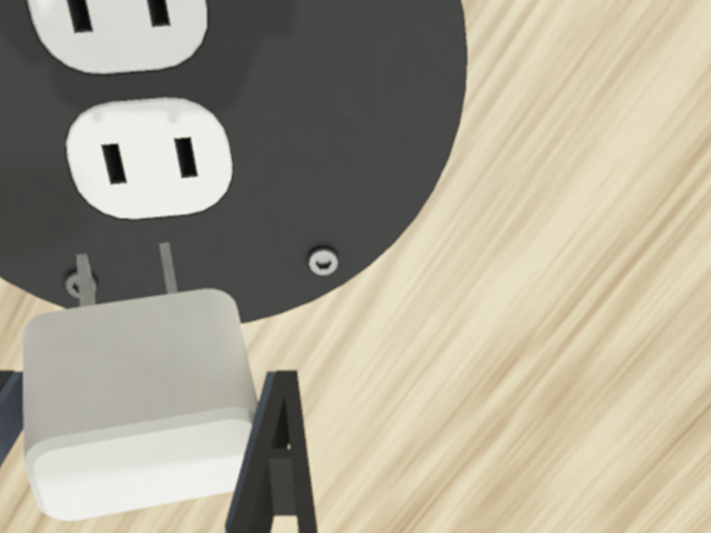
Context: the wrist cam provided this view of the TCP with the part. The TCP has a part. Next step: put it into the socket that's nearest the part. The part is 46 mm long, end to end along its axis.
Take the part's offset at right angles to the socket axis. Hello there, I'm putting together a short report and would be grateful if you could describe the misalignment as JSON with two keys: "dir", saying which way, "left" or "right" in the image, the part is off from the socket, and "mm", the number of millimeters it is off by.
{"dir": "left", "mm": 0.7}

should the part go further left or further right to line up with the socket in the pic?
further right

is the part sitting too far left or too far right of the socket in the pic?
too far left

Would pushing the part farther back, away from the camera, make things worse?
Yes

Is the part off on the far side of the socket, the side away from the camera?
Yes

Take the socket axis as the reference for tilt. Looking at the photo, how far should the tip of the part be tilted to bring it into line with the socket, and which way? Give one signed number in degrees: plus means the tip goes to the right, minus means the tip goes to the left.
10°

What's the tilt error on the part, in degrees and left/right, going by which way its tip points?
10° left

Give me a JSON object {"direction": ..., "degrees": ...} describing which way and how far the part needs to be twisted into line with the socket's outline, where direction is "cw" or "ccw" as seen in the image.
{"direction": "ccw", "degrees": 2}

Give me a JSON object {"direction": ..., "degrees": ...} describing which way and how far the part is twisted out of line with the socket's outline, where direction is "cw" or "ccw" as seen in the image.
{"direction": "cw", "degrees": 2}

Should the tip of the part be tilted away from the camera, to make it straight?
Yes

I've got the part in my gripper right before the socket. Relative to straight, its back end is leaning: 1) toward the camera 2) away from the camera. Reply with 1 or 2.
2

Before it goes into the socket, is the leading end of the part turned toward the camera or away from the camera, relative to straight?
toward
